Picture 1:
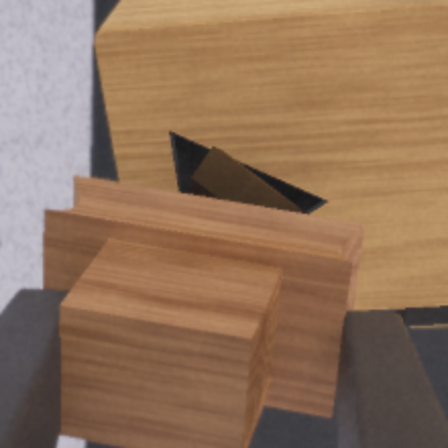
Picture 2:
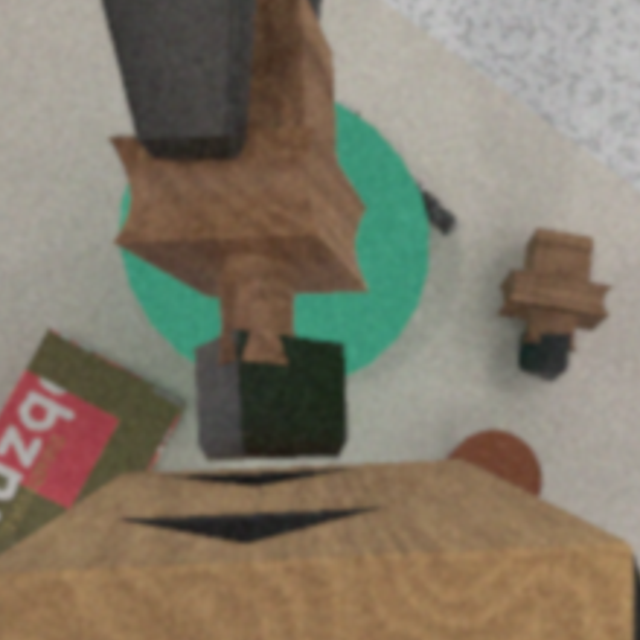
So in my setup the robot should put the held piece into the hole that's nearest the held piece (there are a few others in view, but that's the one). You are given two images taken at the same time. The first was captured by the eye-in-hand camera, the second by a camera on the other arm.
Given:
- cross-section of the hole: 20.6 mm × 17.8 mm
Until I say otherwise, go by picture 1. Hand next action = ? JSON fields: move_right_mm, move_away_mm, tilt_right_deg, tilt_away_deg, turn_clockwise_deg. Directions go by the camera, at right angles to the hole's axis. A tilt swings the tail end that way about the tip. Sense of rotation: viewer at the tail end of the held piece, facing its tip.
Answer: {"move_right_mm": -2.2, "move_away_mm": 1.7, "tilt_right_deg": 6, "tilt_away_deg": -1, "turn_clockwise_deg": -12}
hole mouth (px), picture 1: [230, 207]
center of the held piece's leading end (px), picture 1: [249, 208]
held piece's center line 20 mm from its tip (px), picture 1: [211, 278]
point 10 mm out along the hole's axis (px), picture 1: [220, 241]
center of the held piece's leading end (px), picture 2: [263, 458]
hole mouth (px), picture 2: [258, 476]
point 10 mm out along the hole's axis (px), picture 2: [252, 382]
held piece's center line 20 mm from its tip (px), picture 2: [256, 265]
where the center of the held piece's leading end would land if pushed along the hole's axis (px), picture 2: [264, 478]
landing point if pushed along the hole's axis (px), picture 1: [250, 201]
